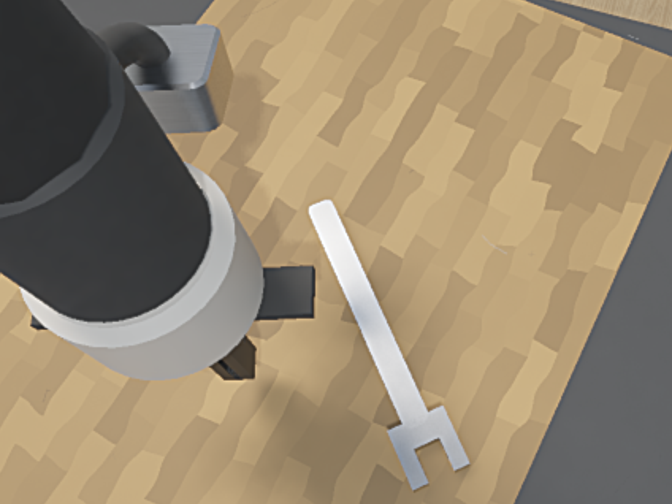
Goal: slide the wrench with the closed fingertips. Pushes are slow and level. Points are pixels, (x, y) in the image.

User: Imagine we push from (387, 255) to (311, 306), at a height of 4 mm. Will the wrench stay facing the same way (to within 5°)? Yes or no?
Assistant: No
